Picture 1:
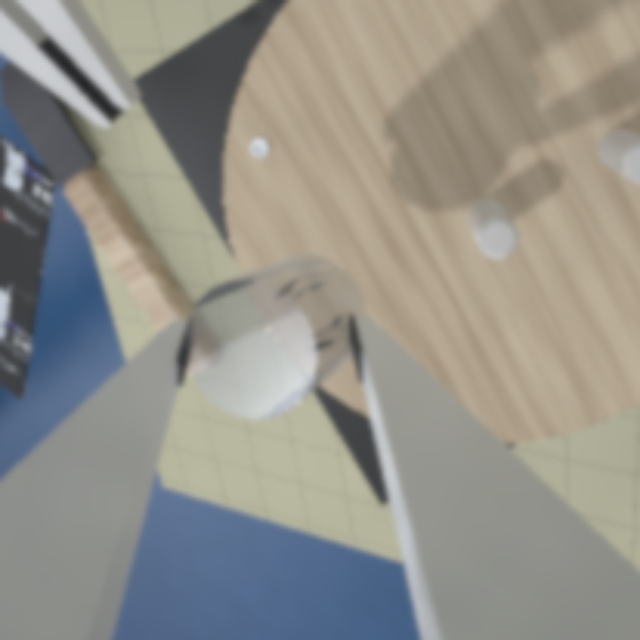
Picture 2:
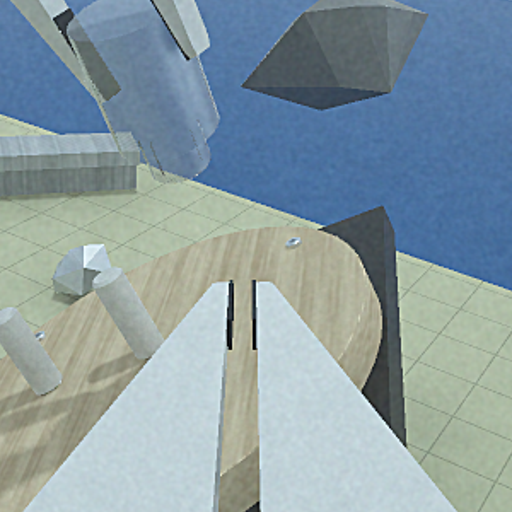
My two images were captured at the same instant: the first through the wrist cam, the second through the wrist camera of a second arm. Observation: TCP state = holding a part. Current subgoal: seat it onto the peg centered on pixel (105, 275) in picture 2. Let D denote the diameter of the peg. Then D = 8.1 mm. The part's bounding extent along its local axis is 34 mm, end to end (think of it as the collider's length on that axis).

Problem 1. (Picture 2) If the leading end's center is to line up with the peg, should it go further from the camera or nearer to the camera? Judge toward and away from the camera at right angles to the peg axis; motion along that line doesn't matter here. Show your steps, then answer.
Picture 2: leading end at (181, 165), peg at (105, 275)
Picture 1: leading end at (322, 306), peg at (498, 239)
Let g be the gap along the axis, d the offset away from picture 2's camera, and s the offset to the right in picture 2
s ≈ 26.7 mm
In picture 2 it looks 11.3 mm out along the axis: 0.94 g + 0.33 d - 0.02 s = 11.3
In picture 1 it looks -3.7 mm out along the axis: 0.24 g + 0.89 d + 0.39 s = -3.7
Solving: g = 20.1 mm, d = -21.3 mm
=> further
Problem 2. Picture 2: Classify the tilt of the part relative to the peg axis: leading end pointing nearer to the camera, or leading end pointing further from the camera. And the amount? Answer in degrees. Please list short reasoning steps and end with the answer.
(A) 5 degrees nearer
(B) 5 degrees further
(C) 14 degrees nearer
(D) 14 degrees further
If it were straight, the part would be seen about 74° from end-on
It's seen about 60° from end-on
Its rear end leans 74 - 60 = 14° nearer to the camera, so its leading end points further from the camera
=> D
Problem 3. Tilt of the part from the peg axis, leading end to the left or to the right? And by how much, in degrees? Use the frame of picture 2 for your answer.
5 degrees left
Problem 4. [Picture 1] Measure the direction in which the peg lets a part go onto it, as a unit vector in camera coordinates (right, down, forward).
[0.11, -0.32, 0.94]
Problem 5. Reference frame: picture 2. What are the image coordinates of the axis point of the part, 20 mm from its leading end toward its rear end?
(148, 80)
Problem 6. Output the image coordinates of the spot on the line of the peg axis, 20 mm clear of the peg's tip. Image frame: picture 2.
(61, 203)
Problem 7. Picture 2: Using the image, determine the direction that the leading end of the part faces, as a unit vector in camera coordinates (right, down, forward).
[0.27, 0.72, 0.64]
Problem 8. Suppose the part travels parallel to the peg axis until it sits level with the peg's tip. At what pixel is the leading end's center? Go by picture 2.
(224, 245)
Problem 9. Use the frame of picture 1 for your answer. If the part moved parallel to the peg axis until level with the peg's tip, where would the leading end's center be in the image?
(329, 278)
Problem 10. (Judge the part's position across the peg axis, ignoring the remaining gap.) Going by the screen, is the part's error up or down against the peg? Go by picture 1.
The error is down on the screen.
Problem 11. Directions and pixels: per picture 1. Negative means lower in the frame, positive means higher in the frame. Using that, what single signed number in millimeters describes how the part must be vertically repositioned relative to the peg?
+8.9 mm
